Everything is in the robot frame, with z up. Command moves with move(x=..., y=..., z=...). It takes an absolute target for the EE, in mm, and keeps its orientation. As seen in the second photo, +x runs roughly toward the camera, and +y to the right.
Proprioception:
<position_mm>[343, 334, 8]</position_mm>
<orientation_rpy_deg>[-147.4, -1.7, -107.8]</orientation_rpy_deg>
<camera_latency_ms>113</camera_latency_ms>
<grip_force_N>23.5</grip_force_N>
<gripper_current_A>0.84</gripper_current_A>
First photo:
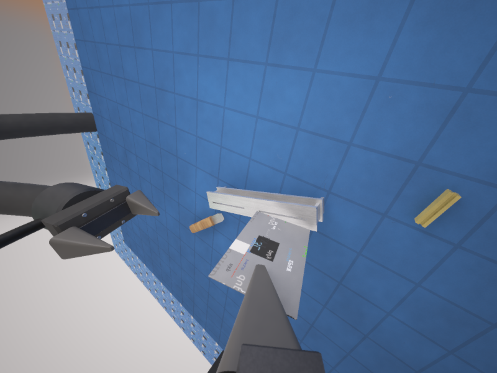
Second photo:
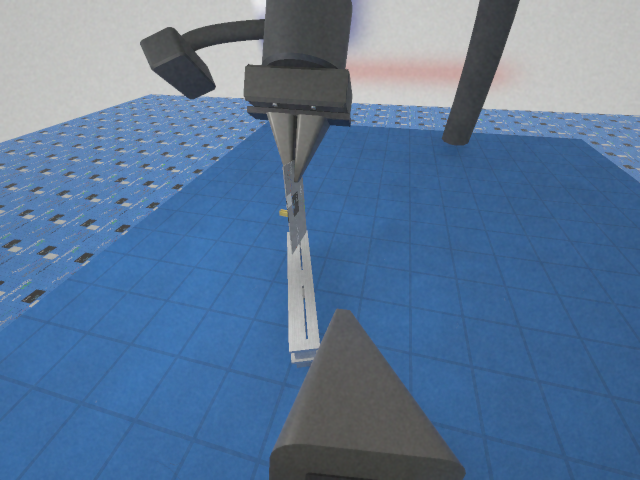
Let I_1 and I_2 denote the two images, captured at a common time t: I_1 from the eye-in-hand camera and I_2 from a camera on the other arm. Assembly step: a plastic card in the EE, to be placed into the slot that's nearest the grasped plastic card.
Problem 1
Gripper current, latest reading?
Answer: 0.84 A
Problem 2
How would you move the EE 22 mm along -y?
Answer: move(x=343, y=312, z=8)
